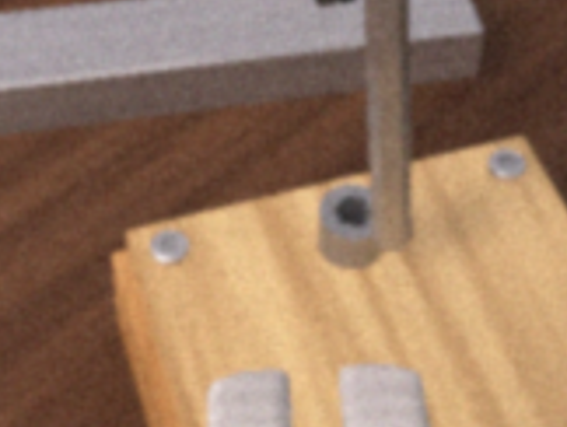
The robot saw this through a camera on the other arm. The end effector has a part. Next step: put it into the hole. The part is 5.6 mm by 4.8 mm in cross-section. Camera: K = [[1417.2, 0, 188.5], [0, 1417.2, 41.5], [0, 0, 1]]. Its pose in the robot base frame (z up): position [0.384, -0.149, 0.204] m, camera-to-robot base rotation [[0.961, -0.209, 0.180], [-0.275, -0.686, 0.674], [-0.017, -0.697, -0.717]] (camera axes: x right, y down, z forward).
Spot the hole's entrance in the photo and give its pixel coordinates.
(353, 211)
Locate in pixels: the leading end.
(392, 240)
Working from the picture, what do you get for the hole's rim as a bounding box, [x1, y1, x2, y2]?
[334, 196, 373, 226]
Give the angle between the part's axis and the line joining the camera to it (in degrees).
39.7 degrees
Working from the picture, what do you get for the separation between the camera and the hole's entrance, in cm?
21.3 cm
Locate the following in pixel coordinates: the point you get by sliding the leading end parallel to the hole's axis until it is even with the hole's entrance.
(391, 246)
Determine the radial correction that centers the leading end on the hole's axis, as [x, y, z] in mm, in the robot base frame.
[-3.0, 7.6, 0.0]
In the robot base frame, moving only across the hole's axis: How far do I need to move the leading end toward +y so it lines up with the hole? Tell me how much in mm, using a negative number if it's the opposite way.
7.6
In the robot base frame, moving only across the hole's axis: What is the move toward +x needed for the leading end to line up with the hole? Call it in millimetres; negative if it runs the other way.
-3.0
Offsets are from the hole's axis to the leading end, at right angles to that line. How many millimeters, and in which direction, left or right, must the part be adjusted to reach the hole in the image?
6.1 mm, left
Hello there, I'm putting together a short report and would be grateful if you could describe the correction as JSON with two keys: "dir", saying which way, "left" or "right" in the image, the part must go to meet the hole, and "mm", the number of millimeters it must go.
{"dir": "left", "mm": 6.1}
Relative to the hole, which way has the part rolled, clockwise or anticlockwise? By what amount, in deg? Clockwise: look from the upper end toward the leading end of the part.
Unclear from this view: probably between 4.0 degrees anticlockwise and 32.0 degrees anticlockwise. I'd look again from closer, or from another side.
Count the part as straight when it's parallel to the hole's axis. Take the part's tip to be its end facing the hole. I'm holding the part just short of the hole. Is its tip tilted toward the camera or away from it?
Toward the camera.
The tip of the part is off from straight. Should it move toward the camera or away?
away
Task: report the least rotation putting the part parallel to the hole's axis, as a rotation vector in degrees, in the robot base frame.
[5, 4, 0]
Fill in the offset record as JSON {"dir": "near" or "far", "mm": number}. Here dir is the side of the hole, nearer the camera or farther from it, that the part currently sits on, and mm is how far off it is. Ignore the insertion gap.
{"dir": "near", "mm": 5.4}
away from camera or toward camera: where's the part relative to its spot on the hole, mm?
toward camera, 5.4 mm
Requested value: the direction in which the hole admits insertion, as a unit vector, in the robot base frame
[0.00, 0.00, -1.00]
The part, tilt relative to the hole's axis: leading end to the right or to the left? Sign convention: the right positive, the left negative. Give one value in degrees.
6.2
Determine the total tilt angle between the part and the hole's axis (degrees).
6.7 degrees
